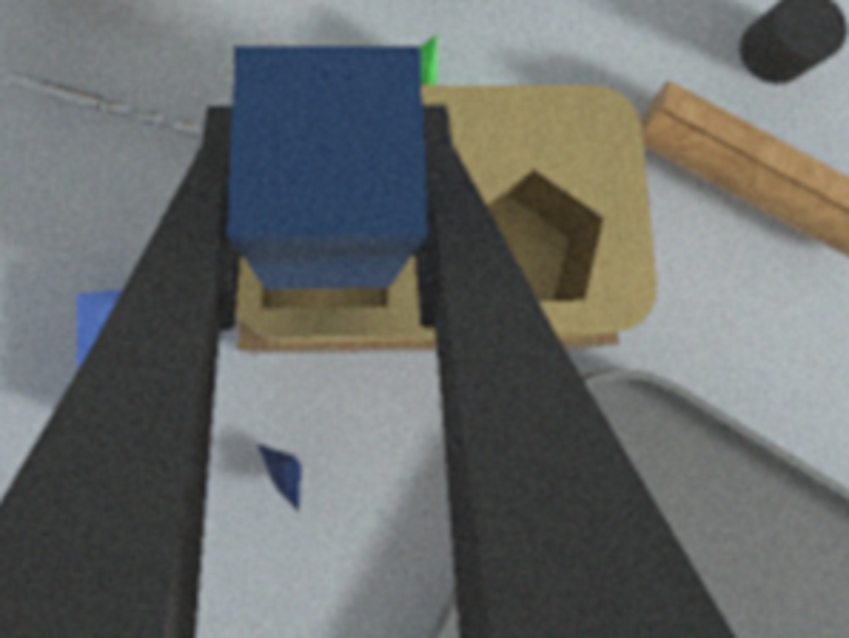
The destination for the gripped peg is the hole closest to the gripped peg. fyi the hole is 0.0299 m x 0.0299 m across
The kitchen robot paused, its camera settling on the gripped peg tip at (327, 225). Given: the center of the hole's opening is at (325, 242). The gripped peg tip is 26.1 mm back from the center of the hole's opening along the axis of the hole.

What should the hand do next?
It's lined up and straight, so guide it straight in.
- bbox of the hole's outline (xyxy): [260, 179, 389, 309]
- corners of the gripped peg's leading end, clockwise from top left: (267, 164), (387, 163), (390, 287), (265, 289)
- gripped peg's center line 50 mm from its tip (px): (327, 184)
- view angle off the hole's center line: 7°
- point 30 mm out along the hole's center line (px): (325, 226)
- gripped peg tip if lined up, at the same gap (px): (325, 228)
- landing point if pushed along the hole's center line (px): (327, 239)
